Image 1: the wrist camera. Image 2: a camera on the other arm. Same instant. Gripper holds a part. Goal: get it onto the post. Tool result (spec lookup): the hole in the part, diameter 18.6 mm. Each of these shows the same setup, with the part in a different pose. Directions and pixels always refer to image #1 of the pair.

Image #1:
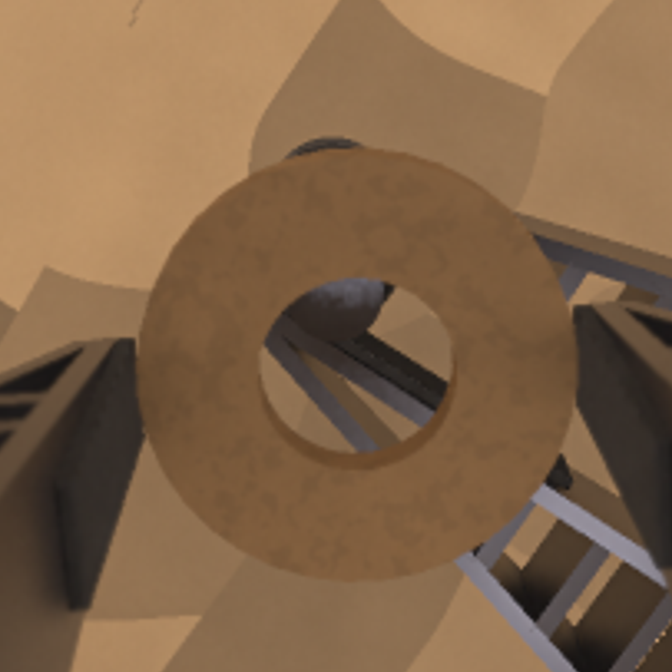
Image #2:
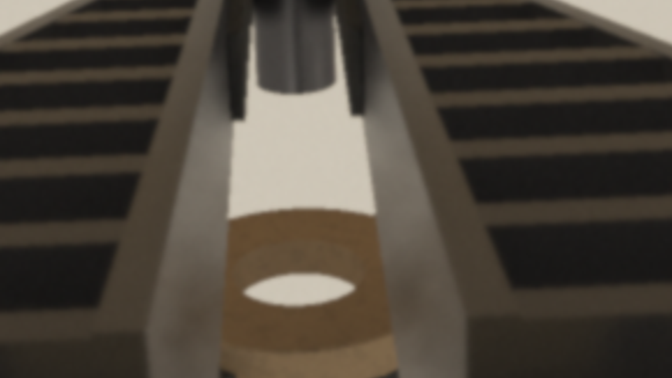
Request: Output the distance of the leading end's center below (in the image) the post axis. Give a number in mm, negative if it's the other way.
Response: 0.4
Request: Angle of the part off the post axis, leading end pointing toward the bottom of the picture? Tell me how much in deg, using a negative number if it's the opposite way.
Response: 0.2
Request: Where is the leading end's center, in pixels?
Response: (356, 360)

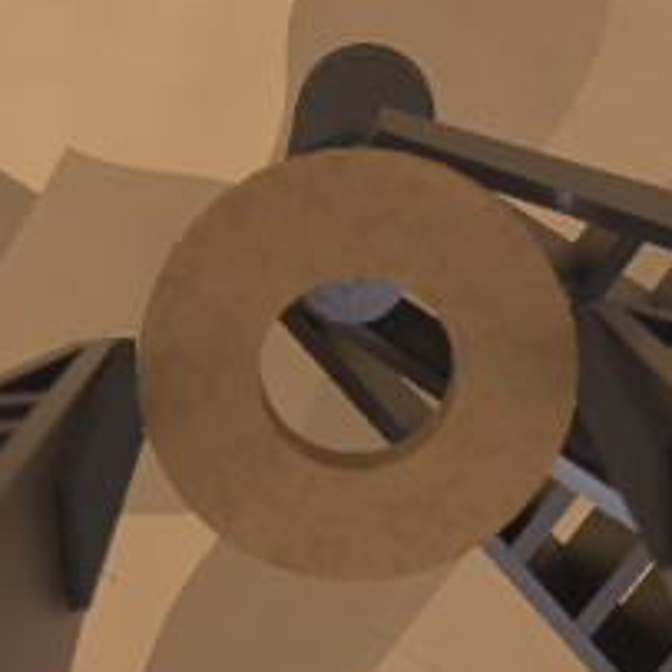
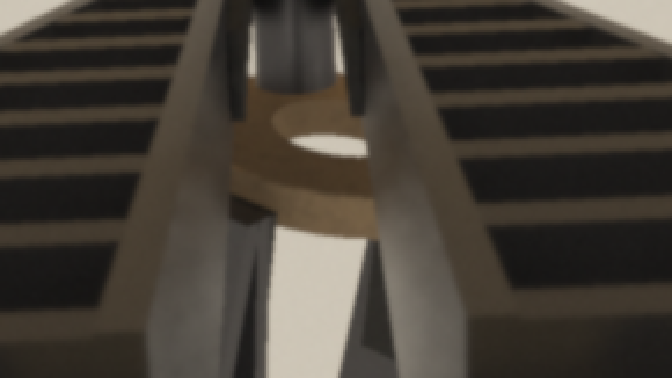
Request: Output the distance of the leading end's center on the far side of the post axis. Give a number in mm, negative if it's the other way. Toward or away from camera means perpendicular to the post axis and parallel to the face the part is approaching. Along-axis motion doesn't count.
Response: 7.3
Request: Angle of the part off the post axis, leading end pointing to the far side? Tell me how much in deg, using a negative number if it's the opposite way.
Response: 7.4
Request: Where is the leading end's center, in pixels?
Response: (356, 360)

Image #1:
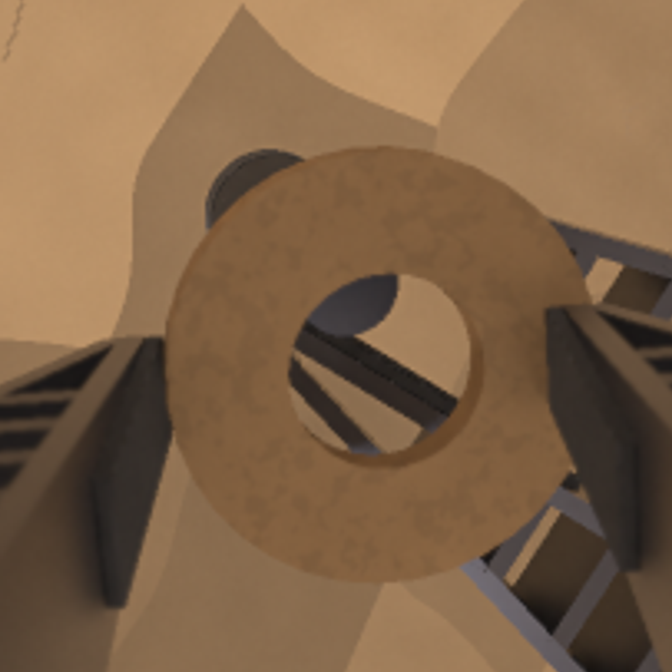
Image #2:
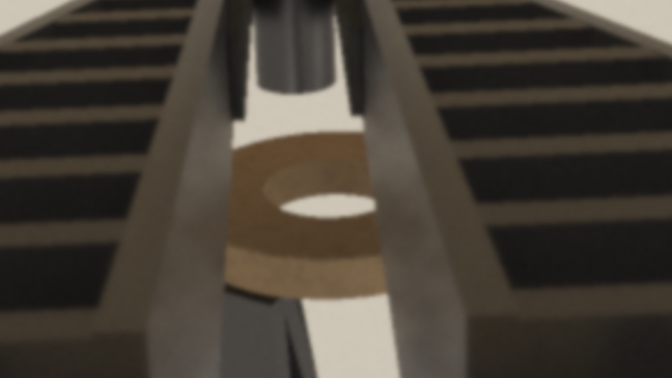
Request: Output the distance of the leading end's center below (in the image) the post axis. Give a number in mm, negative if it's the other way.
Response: 5.3
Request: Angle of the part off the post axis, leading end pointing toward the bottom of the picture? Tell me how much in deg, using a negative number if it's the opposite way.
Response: 0.0
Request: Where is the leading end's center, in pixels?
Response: (376, 360)
